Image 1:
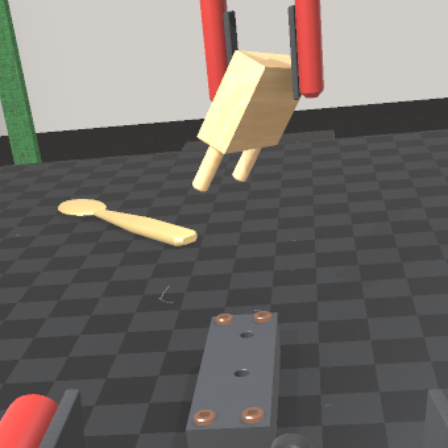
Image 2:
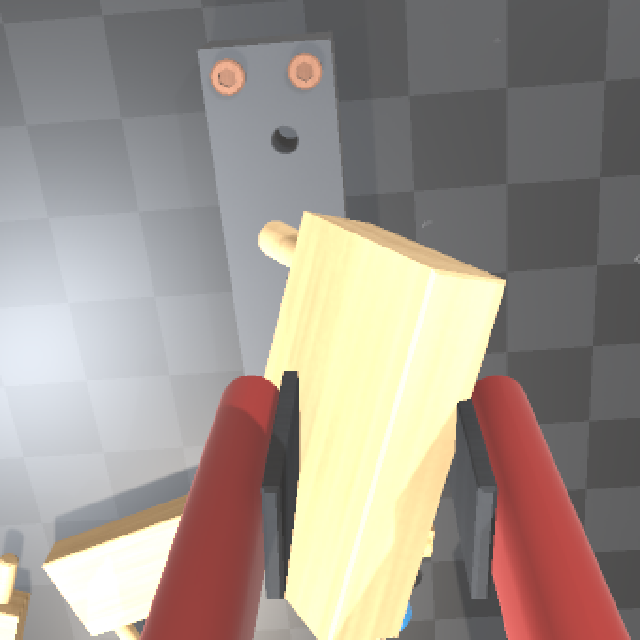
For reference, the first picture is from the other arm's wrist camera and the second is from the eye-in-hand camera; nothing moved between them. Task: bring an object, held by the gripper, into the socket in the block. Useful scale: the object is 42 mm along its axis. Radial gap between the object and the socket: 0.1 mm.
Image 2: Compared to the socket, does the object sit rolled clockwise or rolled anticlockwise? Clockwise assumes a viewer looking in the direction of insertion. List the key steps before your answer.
Across its leading end, its midline runs from [223, 449] to [276, 220]
Matched to the socket, that would run from [263, 442] to [232, 221]
So it's rolled about 22° clockwise
Final answer: Clockwise
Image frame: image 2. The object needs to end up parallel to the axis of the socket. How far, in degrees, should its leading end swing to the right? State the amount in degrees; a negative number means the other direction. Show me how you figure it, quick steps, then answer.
Leading end at [249, 339]
30 mm back along its center line: [355, 422]
If it were straight, that would be at [219, 447]
The difference has a component of 126.5 px to the right
At about 8.62 px/mm, that's 126.5 / 8.62 = 14.7 mm
Its back end leans asin(14.7 / 30) = 29° that way, so its leading end points to the left
Final answer: 29
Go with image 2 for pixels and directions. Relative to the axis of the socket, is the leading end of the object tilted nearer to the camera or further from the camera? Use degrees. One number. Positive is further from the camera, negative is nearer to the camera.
11
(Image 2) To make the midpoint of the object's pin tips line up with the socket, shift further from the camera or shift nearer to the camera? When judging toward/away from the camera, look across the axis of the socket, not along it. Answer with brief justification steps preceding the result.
Image 2: leading end at [249, 339], socket at [292, 212]
Image 1: leading end at [219, 183], socket at [244, 352]
Let g be the gap along the axis, d the offset away from image 2's camera, and s the offset to the right in image 2
s ≈ -1.9 mm
In image 2 it looks 19.2 mm out along the axis: 0.28 g + 0.96 d + 0.02 s = 19.2
In image 1 it looks 56.0 mm out along the axis: 0.89 g - 0.4 d - 0.2 s = 56.0
Solving: g = 63.2 mm, d = 1.6 mm
Final answer: Nearer
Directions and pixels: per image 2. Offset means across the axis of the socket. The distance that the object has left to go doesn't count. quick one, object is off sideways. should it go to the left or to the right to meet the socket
to the right
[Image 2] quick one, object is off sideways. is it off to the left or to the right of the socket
to the left
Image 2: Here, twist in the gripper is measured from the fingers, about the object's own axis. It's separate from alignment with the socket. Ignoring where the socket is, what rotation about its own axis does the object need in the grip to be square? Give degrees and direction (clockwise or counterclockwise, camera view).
17° counterclockwise
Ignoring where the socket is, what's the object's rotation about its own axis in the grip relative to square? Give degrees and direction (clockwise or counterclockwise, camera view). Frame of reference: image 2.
17° clockwise
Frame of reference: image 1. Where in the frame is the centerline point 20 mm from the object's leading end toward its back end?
[246, 127]
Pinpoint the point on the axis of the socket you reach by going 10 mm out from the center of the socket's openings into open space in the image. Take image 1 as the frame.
[241, 328]
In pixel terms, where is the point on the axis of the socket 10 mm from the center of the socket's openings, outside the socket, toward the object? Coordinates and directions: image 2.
[289, 226]
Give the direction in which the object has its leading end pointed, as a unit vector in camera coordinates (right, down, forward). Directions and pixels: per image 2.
[-0.52, -0.34, 0.79]
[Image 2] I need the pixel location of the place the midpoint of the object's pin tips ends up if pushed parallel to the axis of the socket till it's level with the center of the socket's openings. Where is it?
[282, 217]
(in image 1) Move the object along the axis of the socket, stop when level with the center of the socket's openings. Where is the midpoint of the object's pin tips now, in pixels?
[238, 354]
